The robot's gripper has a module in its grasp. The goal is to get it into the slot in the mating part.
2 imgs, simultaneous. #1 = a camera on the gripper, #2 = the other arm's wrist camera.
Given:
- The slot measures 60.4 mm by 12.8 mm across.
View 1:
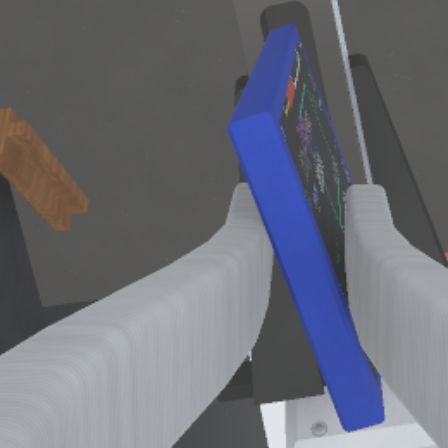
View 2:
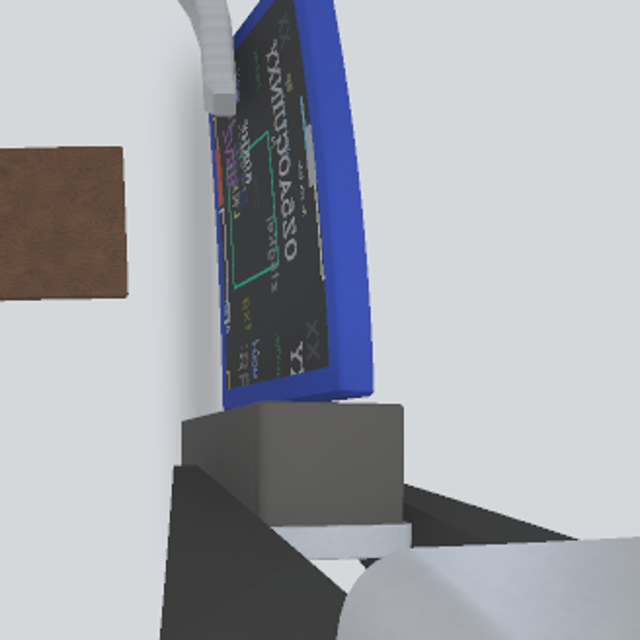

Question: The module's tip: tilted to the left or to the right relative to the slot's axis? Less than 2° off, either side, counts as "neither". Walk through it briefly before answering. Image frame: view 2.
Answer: Tip at (287, 405)
50 mm back along its center line: (274, 164)
If it were straight, that would be at (277, 165)
The difference has a component of 2.8 px to the left
At about 4.79 px/mm, that's 2.8 / 4.79 = 0.6 mm
Its rear end leans asin(0.6 / 50) = 1° that way, so its tip points to the right
Answer: neither
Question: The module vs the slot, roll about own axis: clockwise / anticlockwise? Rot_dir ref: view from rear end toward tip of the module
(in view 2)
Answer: Anticlockwise
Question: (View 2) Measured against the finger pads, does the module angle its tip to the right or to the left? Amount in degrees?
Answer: Right, 1°
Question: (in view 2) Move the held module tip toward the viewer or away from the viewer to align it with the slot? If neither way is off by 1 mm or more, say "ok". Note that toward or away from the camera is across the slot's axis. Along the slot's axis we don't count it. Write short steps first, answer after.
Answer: View 2: tip at (287, 405), slot at (270, 414)
View 1: tip at (317, 124), slot at (304, 115)
Let g be the gap along the axis, d the offset away from view 2's camera, and s the offset to the right in view 2
s ≈ 3.4 mm
In view 2 it looks 1.7 mm out along the axis: 1.0 g - 0.05 d = 1.7
In view 1 it looks 2.0 mm out along the axis: 0.27 g - 0.96 d + 0.03 s = 2.0
Solving: g = 1.6 mm, d = -1.5 mm
Answer: Away
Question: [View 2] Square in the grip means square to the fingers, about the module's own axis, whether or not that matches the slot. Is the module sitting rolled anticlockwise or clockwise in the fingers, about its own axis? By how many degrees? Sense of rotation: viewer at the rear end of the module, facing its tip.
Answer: Anticlockwise, 20°
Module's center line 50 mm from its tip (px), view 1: (313, 195)
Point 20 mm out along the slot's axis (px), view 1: (303, 138)
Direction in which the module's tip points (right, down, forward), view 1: [0.07, -0.19, 0.98]
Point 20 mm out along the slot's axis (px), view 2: (268, 314)
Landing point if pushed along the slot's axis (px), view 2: (287, 413)
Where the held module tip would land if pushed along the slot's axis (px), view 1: (317, 122)
